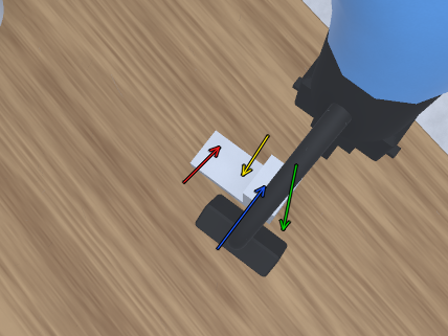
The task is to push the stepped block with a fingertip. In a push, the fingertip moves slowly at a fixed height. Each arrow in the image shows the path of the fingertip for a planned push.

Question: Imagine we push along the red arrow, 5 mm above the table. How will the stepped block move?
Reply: It slides, and turns clockwise by about 35° (seen from above).
